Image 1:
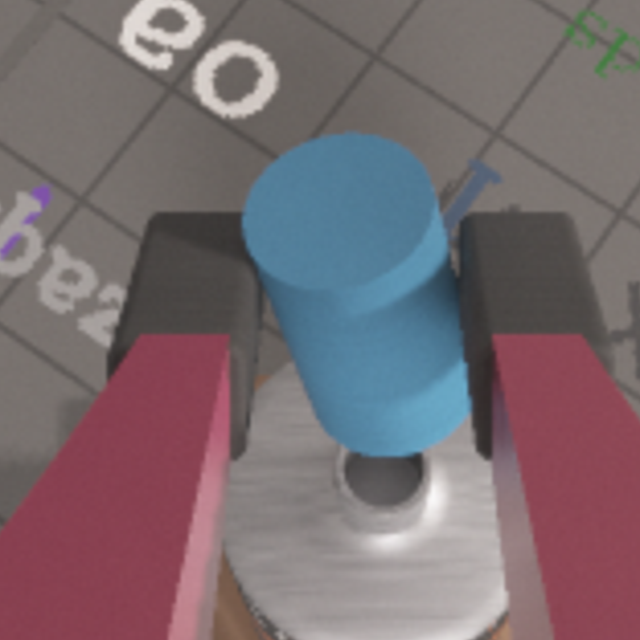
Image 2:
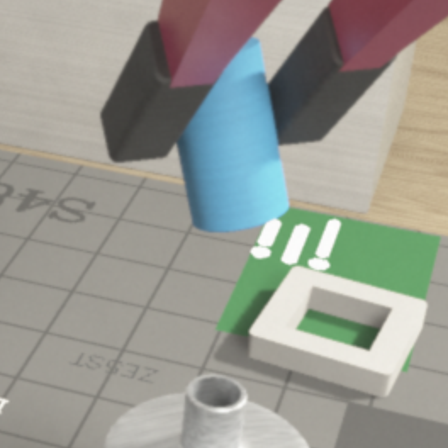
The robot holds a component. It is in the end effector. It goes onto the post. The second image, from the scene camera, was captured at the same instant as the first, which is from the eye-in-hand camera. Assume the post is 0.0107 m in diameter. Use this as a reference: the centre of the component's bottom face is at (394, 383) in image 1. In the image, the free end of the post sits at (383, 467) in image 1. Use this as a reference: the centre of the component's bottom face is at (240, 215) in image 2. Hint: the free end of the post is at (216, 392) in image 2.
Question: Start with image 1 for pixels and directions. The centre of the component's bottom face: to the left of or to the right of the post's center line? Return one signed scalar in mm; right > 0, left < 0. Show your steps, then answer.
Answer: Leading end at (394, 383), post at (383, 467)
Gap along the axis ≈ 35.6 mm
Pushed straight on, it lands at (389, 465)
Its miss has a component of 5.7 px right
Scale that way ≈ 9.26 px/mm
Offset = 5.7 / 9.26 = 0.6 mm
Final answer: +0.6
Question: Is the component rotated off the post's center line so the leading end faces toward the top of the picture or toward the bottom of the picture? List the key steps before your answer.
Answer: Leading end at (394, 383)
20 mm back along its center line: (354, 259)
If it were straight, that would be at (398, 322)
The difference has a component of 67.2 px toward the top of the picture
At about 11.6 px/mm, that's 67.2 / 11.6 = 5.8 mm
Its back end leans asin(5.8 / 20) = 17° that way, so its leading end points toward the bottom of the picture
Final answer: down
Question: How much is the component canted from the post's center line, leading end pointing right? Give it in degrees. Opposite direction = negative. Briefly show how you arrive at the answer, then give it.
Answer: Leading end at (394, 383)
20 mm back along its center line: (354, 259)
If it were straight, that would be at (398, 322)
The difference has a component of 44.3 px left
At about 12.2 px/mm, that's 44.3 / 12.2 = 3.6 mm
Its back end leans asin(3.6 / 20) = 10° that way, so its leading end points right
Final answer: +10
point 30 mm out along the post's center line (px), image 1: (387, 400)
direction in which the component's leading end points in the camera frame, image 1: [0.18, 0.59, 0.78]
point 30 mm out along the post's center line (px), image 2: (233, 246)
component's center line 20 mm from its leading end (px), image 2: (217, 95)
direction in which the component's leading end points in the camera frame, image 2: [0.23, 0.91, 0.35]
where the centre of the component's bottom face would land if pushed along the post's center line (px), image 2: (219, 390)
